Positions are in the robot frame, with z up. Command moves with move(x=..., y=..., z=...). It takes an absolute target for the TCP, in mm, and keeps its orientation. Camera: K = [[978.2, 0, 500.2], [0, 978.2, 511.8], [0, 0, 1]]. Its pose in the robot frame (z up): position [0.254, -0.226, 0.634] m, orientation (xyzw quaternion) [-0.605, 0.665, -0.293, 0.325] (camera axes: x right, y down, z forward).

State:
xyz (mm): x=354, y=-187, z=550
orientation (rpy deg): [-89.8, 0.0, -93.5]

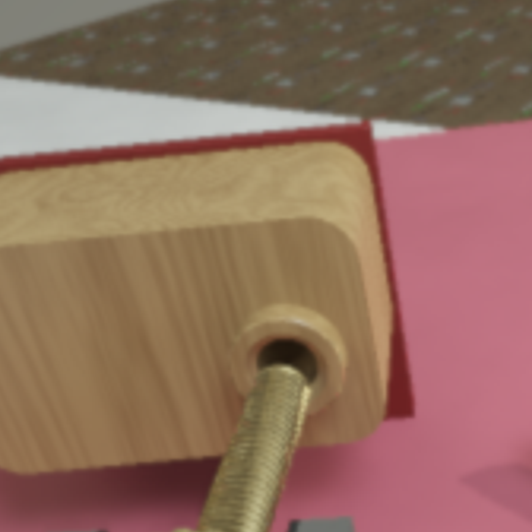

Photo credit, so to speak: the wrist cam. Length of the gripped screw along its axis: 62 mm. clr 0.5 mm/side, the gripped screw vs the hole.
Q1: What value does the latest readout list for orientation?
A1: [-89.8, 0.0, -93.5]
